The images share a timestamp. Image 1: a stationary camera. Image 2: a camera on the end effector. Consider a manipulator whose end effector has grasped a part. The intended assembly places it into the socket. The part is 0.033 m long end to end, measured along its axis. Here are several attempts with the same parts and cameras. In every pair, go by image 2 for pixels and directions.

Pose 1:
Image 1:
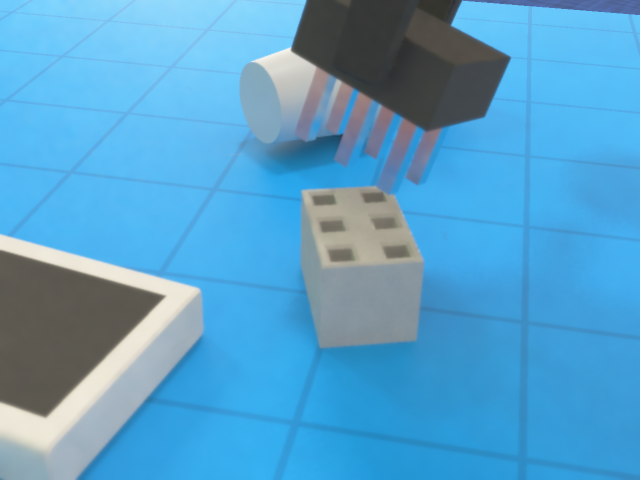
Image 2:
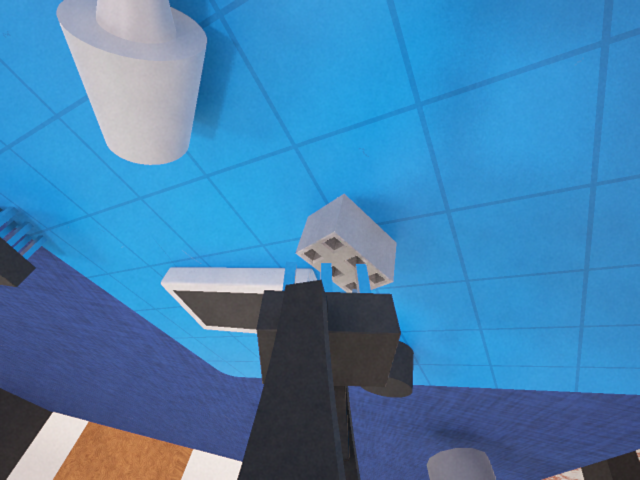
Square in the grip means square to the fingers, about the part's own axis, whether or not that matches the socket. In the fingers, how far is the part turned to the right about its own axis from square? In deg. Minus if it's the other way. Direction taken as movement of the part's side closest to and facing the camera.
14
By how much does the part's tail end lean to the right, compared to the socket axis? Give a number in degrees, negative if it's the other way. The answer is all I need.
11
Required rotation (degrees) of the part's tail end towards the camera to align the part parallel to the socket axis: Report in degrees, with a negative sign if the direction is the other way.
-13

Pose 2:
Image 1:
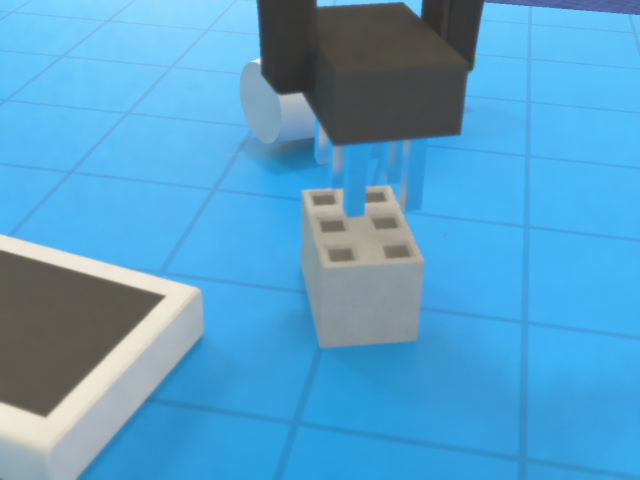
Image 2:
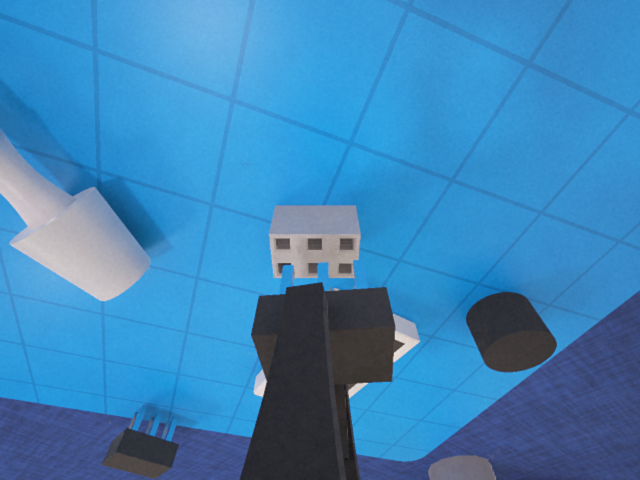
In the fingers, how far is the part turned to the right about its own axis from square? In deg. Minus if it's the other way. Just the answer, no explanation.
6
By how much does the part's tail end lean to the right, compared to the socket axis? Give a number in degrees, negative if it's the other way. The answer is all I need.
0
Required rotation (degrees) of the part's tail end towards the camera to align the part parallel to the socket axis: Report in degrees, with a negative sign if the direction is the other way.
0

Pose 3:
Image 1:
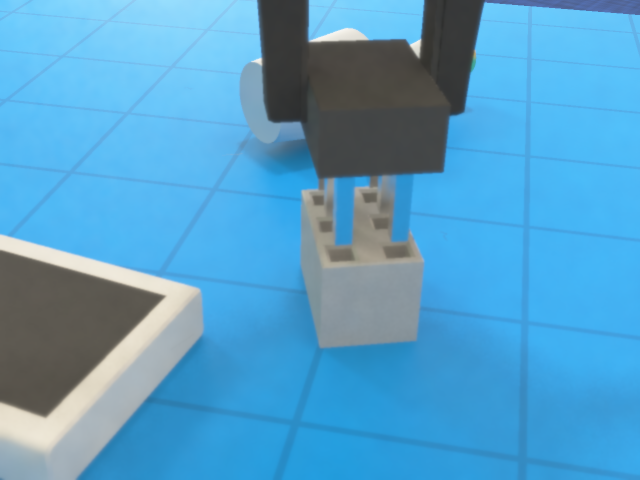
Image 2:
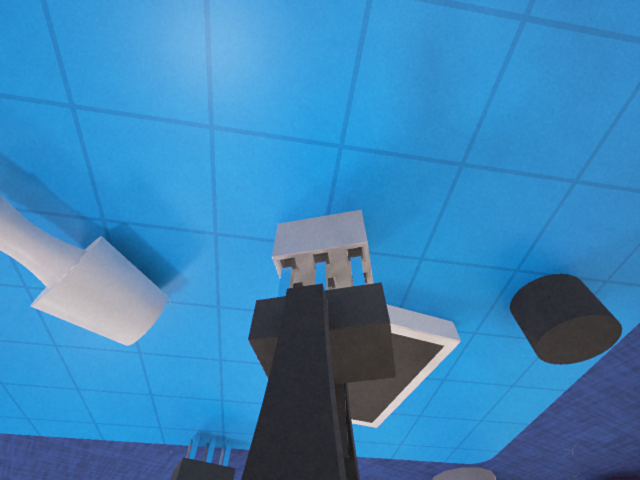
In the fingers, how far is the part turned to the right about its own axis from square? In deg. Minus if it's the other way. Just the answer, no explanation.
0
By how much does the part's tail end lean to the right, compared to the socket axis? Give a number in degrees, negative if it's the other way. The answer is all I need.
0
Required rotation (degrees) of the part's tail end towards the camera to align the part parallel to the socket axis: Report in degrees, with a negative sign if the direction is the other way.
0
